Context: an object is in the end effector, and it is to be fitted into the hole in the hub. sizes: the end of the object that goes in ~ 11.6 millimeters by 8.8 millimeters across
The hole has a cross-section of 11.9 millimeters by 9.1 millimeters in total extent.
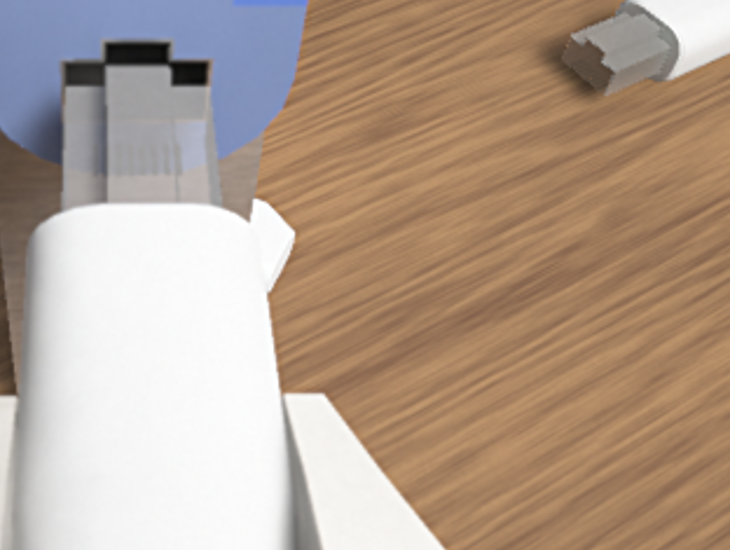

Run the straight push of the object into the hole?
Yes. It's lined up and straight, so push it straight in.
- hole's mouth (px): (135, 91)
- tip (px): (136, 112)
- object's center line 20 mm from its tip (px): (144, 320)
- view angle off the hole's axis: 45°
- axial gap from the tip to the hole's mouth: 2.4 mm
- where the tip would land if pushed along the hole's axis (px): (136, 92)
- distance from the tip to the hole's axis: 0.1 mm
